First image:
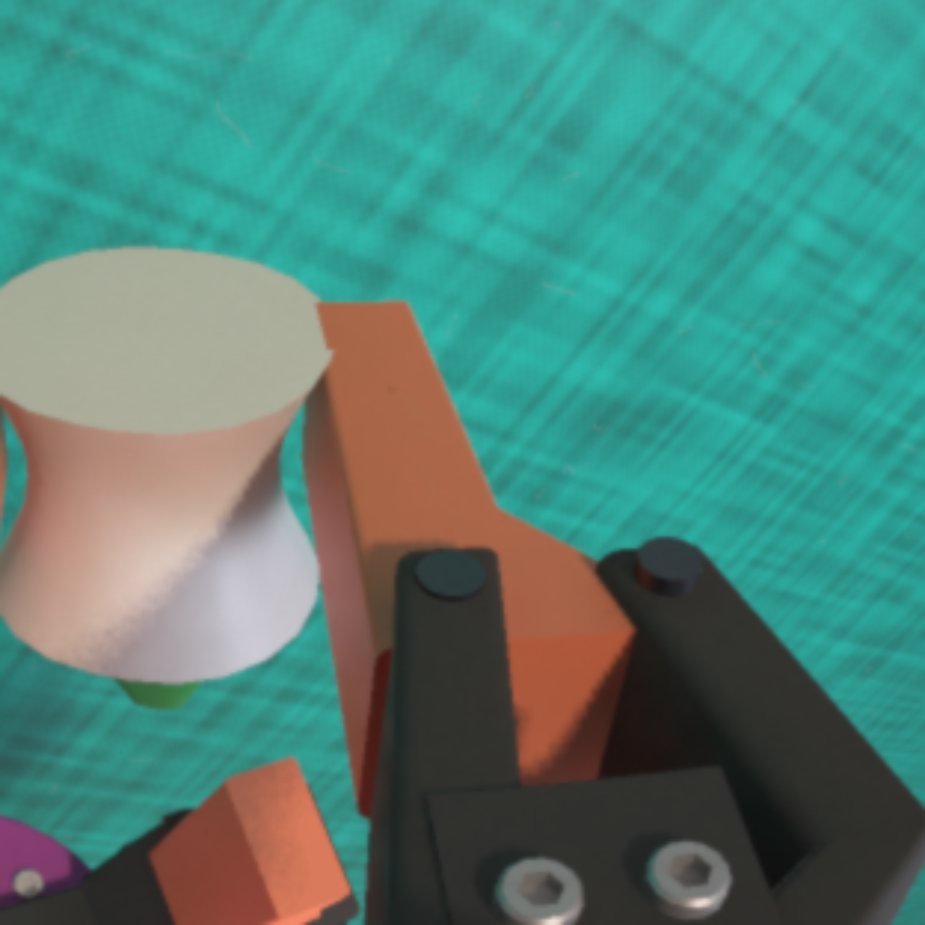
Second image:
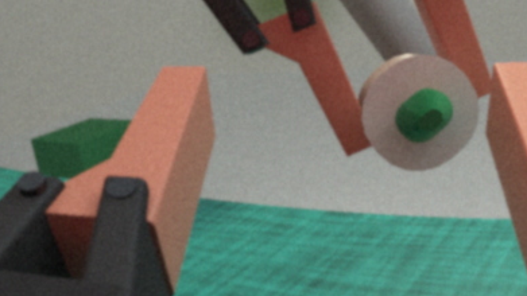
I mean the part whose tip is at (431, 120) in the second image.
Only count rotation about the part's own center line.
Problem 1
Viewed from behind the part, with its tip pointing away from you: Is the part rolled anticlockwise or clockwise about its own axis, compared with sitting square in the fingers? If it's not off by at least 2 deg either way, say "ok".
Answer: clockwise

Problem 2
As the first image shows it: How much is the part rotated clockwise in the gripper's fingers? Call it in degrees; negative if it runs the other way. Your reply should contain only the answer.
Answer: 17

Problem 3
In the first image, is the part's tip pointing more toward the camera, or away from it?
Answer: away

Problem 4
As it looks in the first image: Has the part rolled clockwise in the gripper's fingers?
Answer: yes
